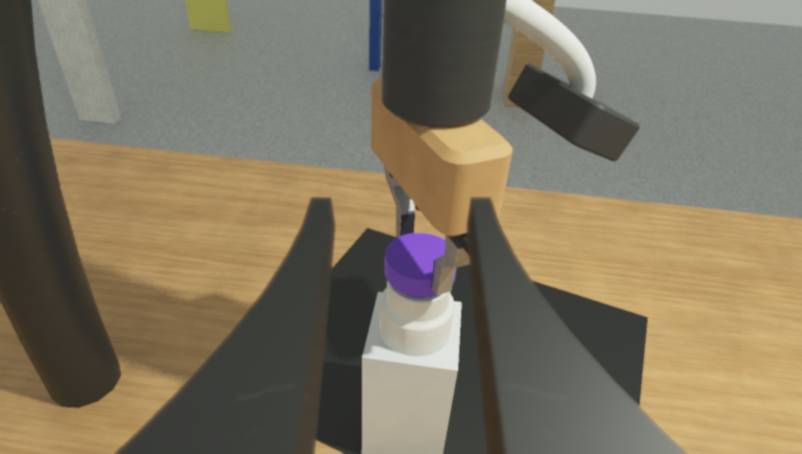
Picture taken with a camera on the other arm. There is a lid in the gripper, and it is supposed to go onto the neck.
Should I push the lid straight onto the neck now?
Yes. It's lined up and straight, so guide it straight on.
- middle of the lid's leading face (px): (419, 272)
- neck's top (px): (419, 279)
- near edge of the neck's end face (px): (417, 300)
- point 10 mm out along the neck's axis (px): (420, 267)
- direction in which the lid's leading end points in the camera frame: [-0.04, 0.80, 0.60]
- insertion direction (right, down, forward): [-0.05, 0.80, 0.60]
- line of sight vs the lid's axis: 48°
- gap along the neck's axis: 5.7 mm
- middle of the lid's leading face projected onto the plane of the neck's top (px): (419, 279)
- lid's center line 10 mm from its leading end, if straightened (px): (421, 259)
